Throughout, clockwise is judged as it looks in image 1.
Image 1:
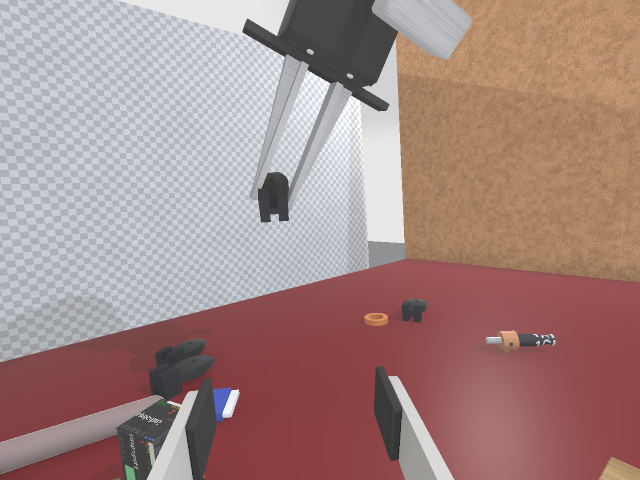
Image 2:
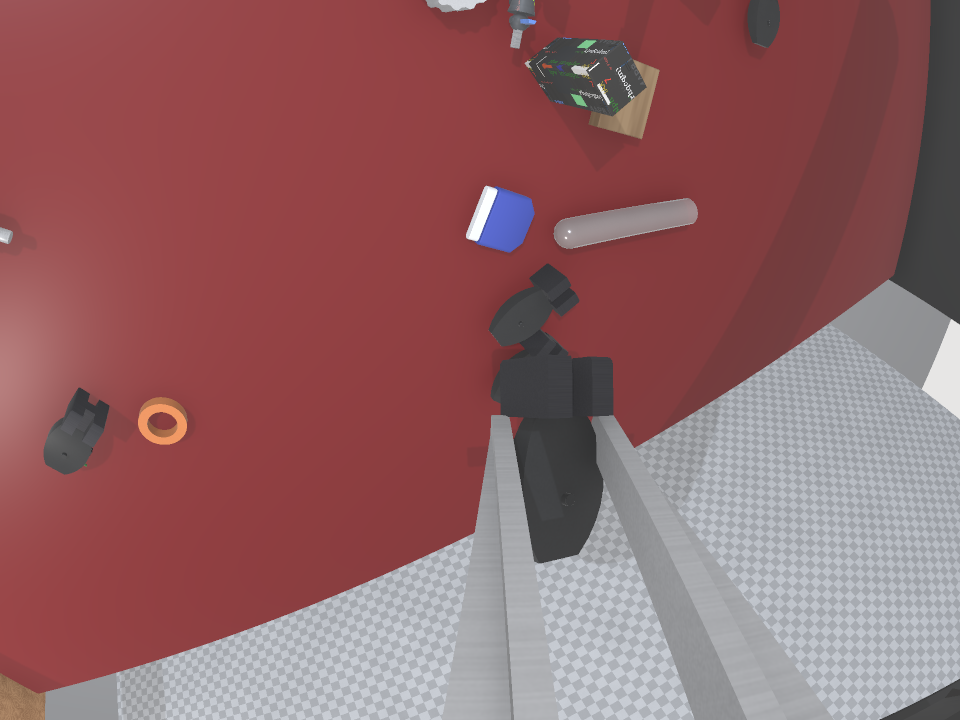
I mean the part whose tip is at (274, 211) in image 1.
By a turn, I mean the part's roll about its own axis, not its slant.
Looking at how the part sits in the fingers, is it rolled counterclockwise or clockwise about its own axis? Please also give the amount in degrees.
28° counterclockwise
